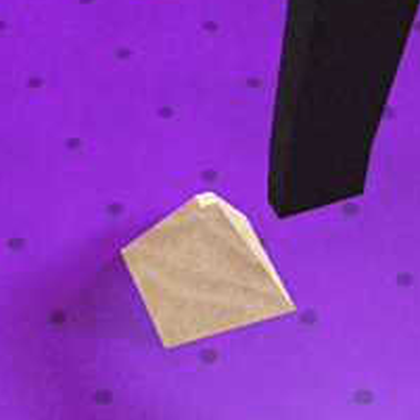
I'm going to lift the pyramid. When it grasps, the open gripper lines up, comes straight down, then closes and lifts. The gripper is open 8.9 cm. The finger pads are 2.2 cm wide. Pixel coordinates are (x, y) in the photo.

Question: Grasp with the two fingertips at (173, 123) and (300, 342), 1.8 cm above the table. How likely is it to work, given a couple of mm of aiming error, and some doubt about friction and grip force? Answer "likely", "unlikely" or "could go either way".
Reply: could go either way
